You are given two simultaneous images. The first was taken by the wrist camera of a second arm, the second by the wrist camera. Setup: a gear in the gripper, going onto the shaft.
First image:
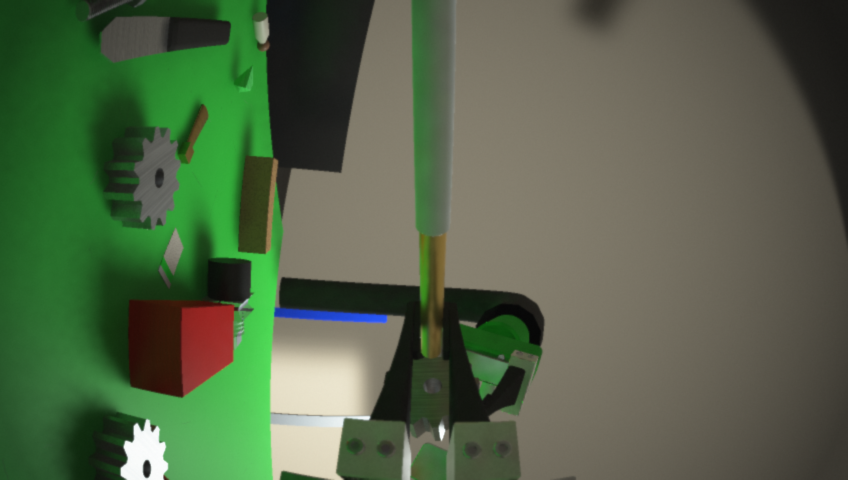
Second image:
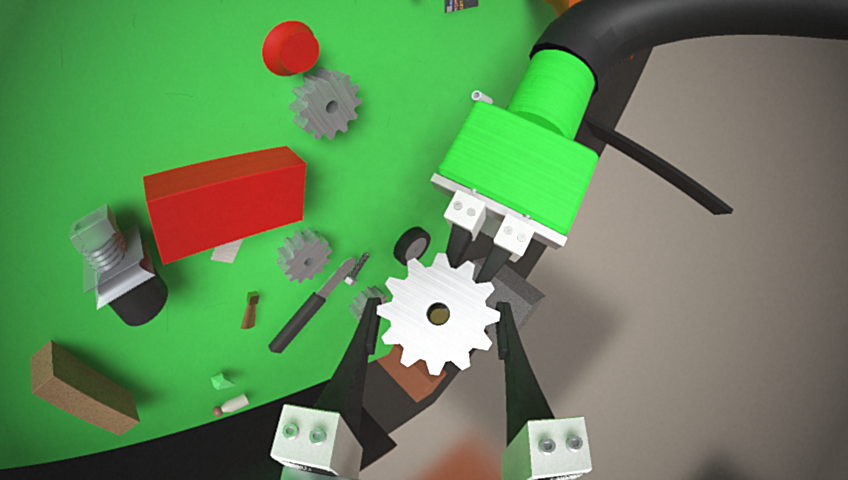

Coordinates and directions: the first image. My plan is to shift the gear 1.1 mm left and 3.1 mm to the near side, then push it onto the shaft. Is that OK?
Not yet. That move goes the wrong way. Swing the gear's tail end 6 deg left, pivoting on its leading end. Shift the gear 1.1 mm left and 3.1 mm to the far side. Then slide it straight on.

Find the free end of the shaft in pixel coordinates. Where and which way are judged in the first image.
(431, 350)

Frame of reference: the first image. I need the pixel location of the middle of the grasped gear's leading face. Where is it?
(432, 385)

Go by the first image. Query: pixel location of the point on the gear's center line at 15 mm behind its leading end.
(434, 399)

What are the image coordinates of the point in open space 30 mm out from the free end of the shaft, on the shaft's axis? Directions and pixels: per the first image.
(430, 383)

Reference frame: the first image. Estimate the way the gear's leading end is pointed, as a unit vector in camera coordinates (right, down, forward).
[-0.10, -0.83, -0.55]

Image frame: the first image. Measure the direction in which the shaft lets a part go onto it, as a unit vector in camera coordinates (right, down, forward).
[-0.01, -0.81, -0.58]

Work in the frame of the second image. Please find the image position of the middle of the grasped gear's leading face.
(438, 313)

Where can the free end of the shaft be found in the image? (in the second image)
(438, 317)

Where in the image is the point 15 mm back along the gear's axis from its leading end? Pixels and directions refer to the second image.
(438, 313)

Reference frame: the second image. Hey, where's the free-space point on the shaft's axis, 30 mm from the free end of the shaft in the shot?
(432, 318)

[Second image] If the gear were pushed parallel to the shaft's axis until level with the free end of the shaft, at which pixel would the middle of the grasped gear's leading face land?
(443, 312)

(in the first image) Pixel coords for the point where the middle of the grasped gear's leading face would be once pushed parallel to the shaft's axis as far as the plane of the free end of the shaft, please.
(433, 356)
